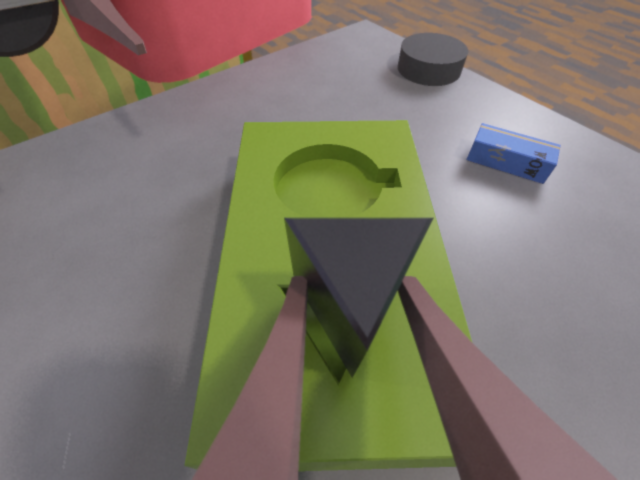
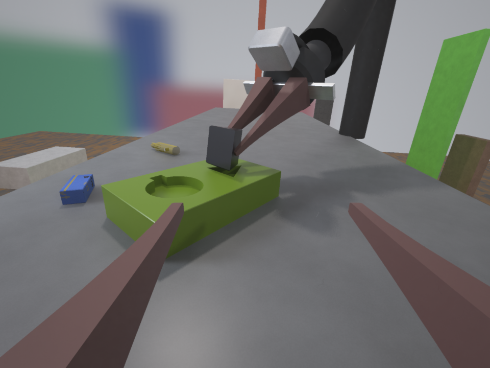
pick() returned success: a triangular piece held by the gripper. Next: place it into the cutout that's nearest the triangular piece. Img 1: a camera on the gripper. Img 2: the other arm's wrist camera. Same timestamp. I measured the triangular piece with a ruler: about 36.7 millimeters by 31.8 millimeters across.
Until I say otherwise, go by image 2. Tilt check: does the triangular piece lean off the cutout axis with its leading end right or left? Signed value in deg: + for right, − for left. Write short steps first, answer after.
Leading end at x=224, y=166
30 mm back along its center line: x=227, y=138
If it were straight, that would be at x=225, y=138
The difference has a component of 2.9 px right
At about 0.97 px/mm, that's 2.9 / 0.97 = 3.0 mm
Its back end leans asin(3.0 / 30) = 6° that way, so its leading end points left
So: -6
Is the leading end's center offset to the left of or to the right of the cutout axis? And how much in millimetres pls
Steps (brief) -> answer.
Leading end at x=224, y=166, cutout at x=227, y=169
Gap along the axis ≈ 2.7 mm
Pushed straight in, it lands at x=224, y=168
Its miss has a component of 2.9 px left
Scale that way ≈ 0.93 px/mm
Offset = 2.9 / 0.93 = 3.1 mm
So: Left, 3.1 mm
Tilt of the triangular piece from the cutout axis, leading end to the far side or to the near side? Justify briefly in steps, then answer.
If it were straight, the triangular piece would be seen about 72° from end-on
It's seen about 77° from end-on
Its back end leans 77 - 72 = 5° to the far side, so its leading end points to the near side
So: Near side
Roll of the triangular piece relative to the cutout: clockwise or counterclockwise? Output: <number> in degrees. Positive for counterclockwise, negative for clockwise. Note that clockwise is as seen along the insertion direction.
-1
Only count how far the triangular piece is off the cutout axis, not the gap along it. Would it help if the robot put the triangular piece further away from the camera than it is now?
No
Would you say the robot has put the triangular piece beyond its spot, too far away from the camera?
Yes
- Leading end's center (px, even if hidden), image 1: x=349, y=310
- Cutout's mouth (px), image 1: x=335, y=314
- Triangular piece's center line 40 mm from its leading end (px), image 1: x=361, y=255
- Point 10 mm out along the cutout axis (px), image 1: x=336, y=300
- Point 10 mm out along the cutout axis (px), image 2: x=227, y=160
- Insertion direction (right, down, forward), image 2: [-0.05, 0.93, 0.36]
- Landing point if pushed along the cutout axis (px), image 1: x=348, y=313
